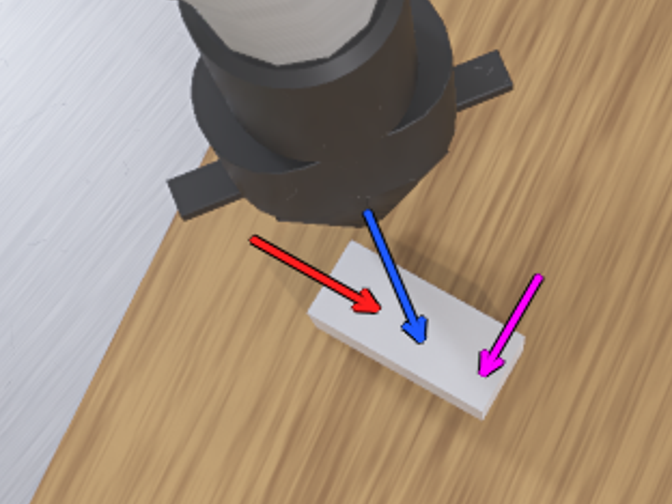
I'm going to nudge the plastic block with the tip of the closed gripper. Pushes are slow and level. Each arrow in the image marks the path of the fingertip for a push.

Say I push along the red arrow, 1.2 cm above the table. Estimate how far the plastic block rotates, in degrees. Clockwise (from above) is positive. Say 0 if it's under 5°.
0
